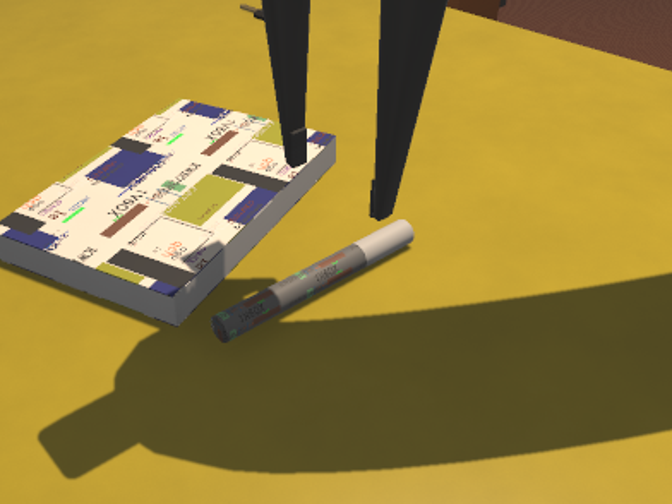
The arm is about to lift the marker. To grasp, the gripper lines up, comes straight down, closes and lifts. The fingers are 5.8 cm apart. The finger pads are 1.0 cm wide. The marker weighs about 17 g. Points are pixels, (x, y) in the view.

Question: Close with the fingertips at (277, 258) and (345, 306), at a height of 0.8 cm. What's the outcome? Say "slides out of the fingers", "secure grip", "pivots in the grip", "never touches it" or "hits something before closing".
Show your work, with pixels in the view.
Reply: Way in: clear.
The fingers overlap it by 0.8 cm from their tips.
Width at the pads: 1.5 cm
Once gripped, the pads press on it about 5° from head-on.
Weight: about 17 g
Center of mass: (319, 276), 0.7 cm horizontally from the middle of where it's gripped
The pads can hold that.
Answer: secure grip
